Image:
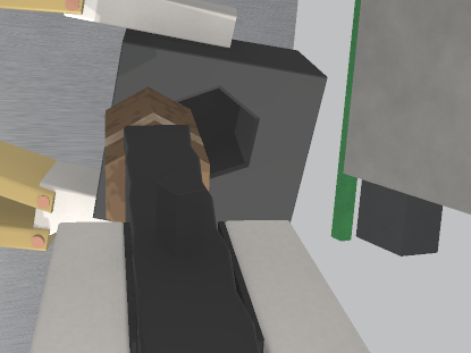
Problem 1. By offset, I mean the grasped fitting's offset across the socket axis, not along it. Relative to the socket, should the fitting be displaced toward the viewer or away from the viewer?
Away from the viewer
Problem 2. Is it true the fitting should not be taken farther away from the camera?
No
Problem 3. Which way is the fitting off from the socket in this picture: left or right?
left
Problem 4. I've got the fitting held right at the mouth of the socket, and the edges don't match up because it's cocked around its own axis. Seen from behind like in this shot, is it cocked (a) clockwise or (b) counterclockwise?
b
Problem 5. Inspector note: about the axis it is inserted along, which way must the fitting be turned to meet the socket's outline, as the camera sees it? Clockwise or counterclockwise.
clockwise
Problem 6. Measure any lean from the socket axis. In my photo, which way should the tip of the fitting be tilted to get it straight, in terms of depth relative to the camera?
Away from the camera
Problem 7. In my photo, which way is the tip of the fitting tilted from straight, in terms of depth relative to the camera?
Toward the camera
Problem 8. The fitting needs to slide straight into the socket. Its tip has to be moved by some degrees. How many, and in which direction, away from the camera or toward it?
5.4 degrees, away from the camera.
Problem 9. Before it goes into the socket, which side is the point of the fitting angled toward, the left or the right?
It's angled toward the left.
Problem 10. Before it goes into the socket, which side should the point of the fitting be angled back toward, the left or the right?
It should be angled back toward the right.
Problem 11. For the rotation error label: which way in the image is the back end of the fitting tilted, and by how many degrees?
Right, 4.1°
